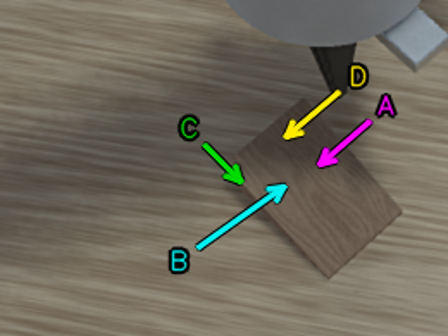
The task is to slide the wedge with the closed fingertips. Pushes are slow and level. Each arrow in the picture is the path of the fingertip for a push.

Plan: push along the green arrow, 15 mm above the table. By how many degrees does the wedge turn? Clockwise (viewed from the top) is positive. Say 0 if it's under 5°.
-13
